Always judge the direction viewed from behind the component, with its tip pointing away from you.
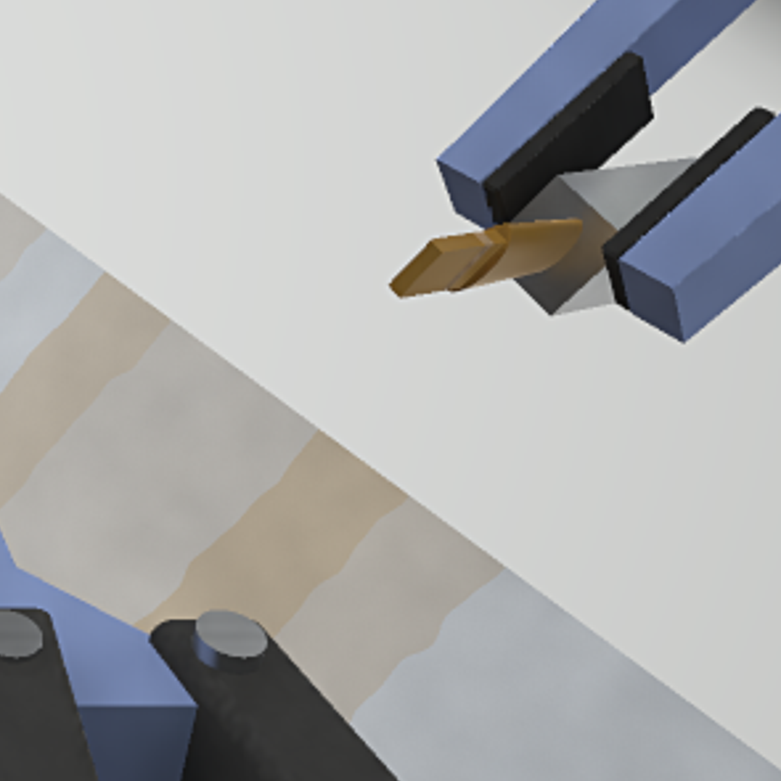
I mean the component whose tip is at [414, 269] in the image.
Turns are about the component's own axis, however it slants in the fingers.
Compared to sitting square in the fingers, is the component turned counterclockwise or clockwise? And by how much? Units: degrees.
Counterclockwise, 17°
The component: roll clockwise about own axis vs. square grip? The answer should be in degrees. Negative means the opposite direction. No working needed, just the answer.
-17
